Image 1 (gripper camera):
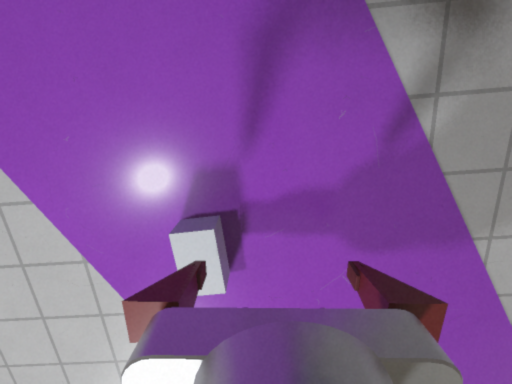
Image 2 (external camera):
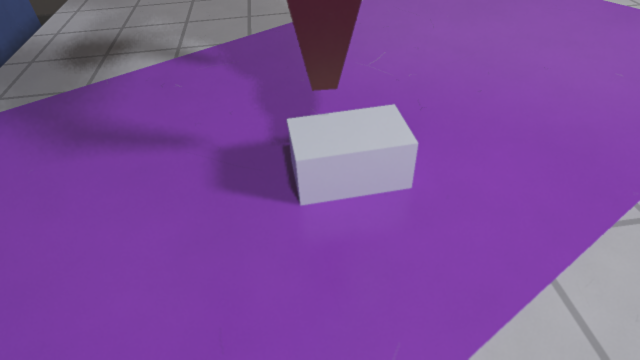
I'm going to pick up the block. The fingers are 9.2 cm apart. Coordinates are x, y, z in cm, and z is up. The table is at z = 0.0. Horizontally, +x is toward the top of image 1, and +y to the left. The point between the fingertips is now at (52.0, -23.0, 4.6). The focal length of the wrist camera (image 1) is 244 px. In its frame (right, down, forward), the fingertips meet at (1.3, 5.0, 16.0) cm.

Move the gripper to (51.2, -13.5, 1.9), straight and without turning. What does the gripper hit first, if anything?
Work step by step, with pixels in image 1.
Path of the gripper's tip: (276, 268) to (152, 255)
Height above the table: 4.6 cm to 1.9 cm
After 9.1 cm, a finger hits the block at (219, 266).
Answer: The block

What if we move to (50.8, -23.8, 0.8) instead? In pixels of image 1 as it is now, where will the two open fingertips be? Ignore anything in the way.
(226, 254) and (339, 254)

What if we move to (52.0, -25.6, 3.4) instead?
(247, 258) and (378, 258)

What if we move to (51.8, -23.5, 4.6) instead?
(214, 270) and (354, 270)

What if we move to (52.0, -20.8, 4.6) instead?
(173, 267) and (312, 267)

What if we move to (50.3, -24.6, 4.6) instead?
(231, 290) and (368, 290)

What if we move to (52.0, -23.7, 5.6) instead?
(214, 277) and (364, 278)

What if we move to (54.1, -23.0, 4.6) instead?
(204, 239) and (350, 239)
